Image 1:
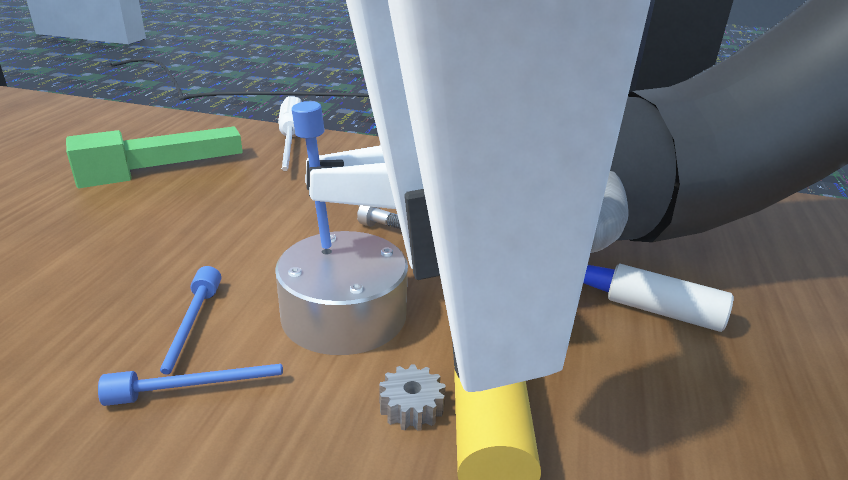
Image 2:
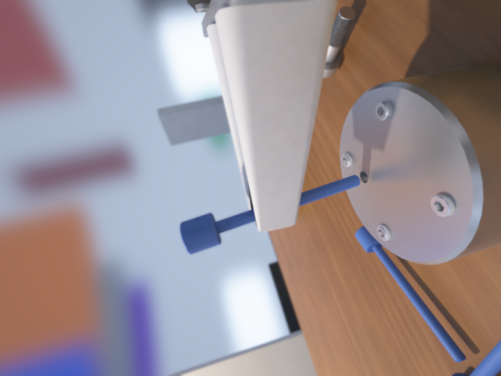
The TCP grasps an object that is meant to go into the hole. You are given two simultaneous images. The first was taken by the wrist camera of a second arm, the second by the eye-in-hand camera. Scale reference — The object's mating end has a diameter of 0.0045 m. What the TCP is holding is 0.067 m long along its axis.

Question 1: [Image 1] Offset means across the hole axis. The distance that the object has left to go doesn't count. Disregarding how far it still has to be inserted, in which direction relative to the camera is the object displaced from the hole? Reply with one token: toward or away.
toward
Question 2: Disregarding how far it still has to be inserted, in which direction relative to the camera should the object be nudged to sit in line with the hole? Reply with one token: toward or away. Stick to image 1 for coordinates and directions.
away
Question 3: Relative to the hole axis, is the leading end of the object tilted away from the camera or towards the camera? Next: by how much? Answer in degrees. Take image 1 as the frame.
1° away
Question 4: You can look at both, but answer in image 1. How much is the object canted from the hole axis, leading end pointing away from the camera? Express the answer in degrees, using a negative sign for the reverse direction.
+1
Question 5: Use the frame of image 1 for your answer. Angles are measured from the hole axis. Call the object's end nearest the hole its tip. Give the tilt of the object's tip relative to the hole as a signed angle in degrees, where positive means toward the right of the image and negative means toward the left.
+5°
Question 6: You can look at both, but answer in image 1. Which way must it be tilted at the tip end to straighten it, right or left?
left
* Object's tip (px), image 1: [326, 247]
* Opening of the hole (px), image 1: [326, 251]
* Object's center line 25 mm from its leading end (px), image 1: [319, 198]
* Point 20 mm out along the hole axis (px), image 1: [324, 213]
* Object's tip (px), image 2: [357, 179]
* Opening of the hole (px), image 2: [363, 177]
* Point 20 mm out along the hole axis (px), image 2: [314, 190]
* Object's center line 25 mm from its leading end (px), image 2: [295, 200]
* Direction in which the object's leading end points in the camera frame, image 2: [0.95, -0.31, 0.08]
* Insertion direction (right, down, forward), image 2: [0.96, -0.24, 0.13]
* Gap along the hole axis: 3.0 mm
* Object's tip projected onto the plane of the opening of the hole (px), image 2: [364, 177]
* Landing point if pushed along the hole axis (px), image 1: [327, 252]
